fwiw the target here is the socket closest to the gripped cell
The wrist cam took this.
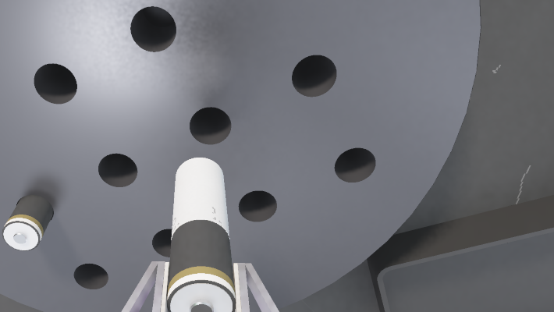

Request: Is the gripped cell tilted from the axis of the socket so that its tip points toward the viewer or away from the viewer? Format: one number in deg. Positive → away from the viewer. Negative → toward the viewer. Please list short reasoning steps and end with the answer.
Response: If it were straight, the gripped cell would be seen about 32° from end-on
It's seen about 32° from end-on
Its tail end leans 32 - 32 = 0°
=> 0
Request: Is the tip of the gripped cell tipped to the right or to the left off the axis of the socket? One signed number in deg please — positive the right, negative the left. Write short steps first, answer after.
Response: Tip at (199, 177)
50 mm back along its center line: (201, 307)
If it were straight, that would be at (196, 306)
The difference has a component of 4.6 px to the right
At about 4.86 px/mm, that's 4.6 / 4.86 = 0.9 mm
Its tail end leans asin(0.9 / 50) = 1° that way, so its tip points to the left
=> -1
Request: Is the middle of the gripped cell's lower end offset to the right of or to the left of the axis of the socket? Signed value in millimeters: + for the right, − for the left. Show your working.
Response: Tip at (199, 177), socket at (210, 126)
Gap along the axis ≈ 34.3 mm
Pushed straight in, it lands at (200, 127)
Its miss has a component of 9.7 px to the left
Scale that way ≈ 2.76 px/mm
Offset = 9.7 / 2.76 = 3.5 mm
=> -3.5
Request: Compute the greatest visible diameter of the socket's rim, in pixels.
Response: 42
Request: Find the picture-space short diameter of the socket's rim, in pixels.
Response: 37
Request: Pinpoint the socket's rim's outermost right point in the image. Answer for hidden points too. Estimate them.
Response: (231, 126)
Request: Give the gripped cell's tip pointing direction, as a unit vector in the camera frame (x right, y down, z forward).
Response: [0.01, -0.47, 0.88]
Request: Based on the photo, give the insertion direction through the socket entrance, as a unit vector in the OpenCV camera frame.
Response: [0.03, -0.47, 0.88]
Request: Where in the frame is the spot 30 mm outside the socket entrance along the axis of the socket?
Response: (211, 169)
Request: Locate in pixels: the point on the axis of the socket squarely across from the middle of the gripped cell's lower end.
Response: (211, 176)
